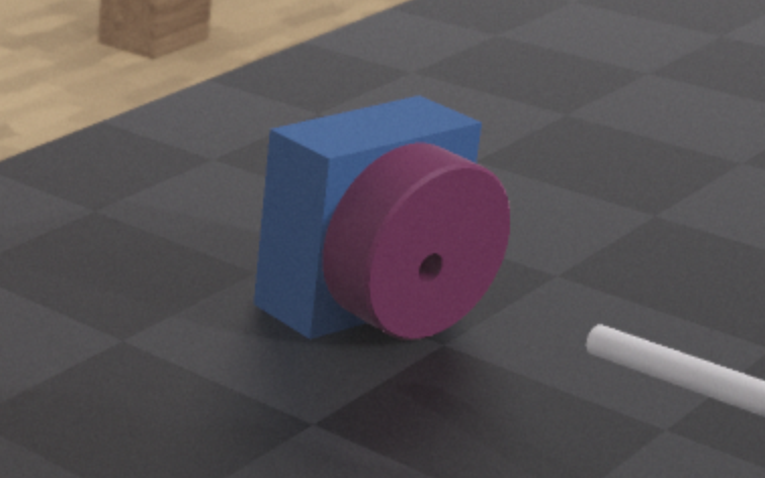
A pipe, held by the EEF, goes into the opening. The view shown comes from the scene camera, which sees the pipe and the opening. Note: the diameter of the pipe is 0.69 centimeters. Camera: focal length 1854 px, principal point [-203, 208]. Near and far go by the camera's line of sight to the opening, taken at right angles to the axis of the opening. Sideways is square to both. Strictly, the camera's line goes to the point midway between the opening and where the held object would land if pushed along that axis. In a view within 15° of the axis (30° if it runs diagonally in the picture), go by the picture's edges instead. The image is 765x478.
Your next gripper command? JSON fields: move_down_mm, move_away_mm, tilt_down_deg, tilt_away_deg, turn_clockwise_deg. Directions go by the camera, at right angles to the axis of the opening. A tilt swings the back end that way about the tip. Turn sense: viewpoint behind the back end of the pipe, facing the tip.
{"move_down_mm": 3.3, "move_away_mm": -1.9, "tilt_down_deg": 7, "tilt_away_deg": 0, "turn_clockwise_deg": 0}
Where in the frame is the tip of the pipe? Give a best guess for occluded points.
[596, 339]
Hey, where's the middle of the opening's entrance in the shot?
[430, 267]
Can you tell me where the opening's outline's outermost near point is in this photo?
[421, 263]
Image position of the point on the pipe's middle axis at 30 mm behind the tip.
[718, 382]
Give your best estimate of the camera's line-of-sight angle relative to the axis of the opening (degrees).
52°
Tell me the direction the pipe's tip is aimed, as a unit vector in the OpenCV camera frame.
[-0.50, -0.24, 0.83]
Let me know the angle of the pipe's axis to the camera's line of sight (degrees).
56°
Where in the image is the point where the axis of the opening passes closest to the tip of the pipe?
[584, 350]
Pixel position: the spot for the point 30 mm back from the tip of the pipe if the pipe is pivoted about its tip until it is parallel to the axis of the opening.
[710, 399]
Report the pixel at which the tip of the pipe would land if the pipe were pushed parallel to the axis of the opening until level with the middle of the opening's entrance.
[441, 258]
